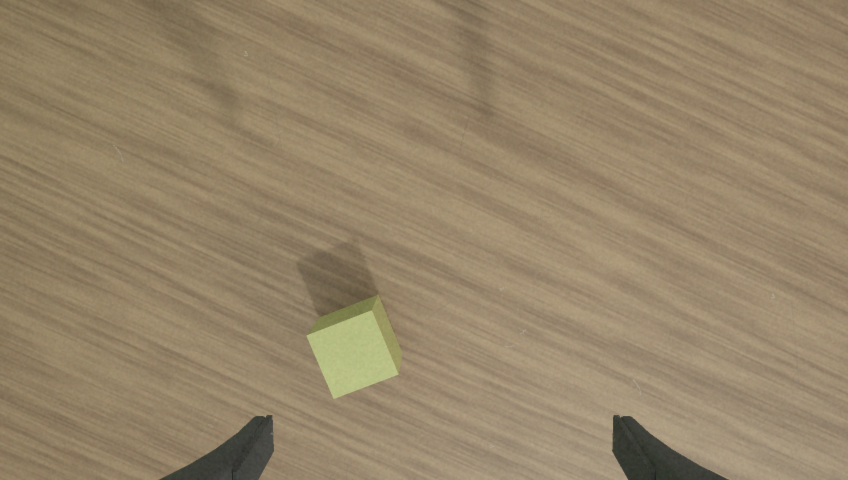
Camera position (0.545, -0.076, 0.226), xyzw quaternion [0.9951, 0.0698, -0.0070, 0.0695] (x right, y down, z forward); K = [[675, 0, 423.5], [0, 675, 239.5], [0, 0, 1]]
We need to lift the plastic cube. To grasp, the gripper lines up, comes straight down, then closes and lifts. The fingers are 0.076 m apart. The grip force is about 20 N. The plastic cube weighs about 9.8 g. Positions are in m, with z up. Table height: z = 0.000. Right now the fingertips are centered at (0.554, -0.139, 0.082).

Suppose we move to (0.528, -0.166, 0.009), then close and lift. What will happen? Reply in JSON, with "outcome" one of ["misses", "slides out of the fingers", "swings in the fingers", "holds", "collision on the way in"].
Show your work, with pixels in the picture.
Open fingertips: (240, 406) and (465, 406)
Their height above the table: 0.009 m
Way in: clear.
Between the pads: nothing. They close 0.003 m to the side of it.
Answer: {"outcome": "misses"}
